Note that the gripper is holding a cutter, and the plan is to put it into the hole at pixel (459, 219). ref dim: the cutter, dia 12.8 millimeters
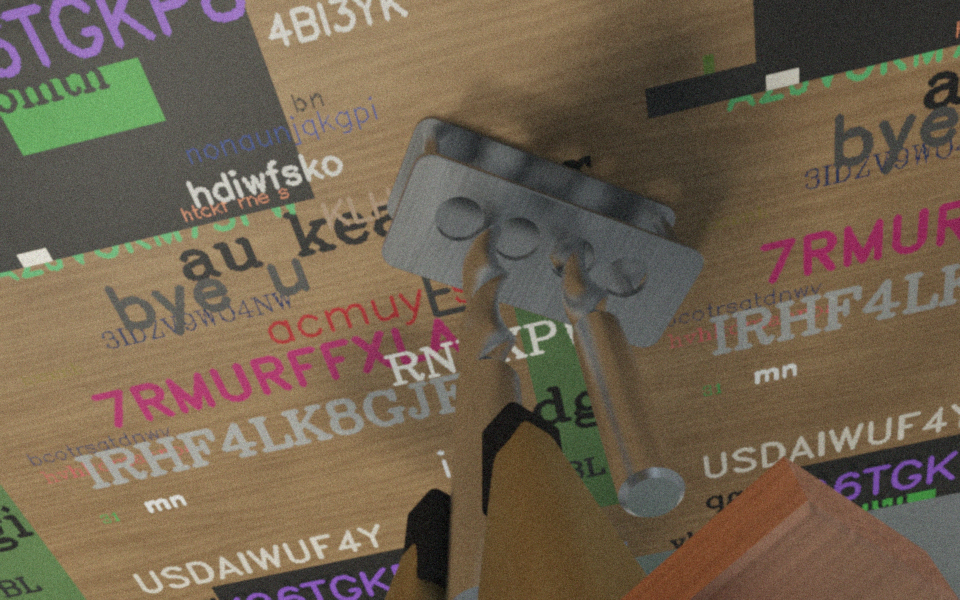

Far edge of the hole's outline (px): (462, 241)
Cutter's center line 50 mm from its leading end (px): (487, 330)
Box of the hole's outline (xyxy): [435, 196, 483, 241]
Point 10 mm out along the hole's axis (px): (460, 234)
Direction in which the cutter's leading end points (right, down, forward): [0.00, -0.45, 0.89]
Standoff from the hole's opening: 7.4 mm
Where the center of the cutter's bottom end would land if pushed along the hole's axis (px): (484, 231)
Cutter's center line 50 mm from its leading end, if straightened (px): (499, 341)
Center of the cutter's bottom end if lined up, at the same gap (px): (460, 230)

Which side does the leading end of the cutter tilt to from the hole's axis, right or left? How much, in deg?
Right, 3°

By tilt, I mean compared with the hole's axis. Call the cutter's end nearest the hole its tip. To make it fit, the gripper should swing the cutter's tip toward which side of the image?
Left

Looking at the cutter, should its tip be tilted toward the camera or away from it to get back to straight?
toward

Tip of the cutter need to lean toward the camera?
Yes

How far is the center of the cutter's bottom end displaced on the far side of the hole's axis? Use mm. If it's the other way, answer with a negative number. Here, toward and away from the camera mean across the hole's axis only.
4.6

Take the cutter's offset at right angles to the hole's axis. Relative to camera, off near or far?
Far

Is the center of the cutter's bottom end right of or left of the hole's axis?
Right

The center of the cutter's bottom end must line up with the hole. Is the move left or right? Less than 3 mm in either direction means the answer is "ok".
Left
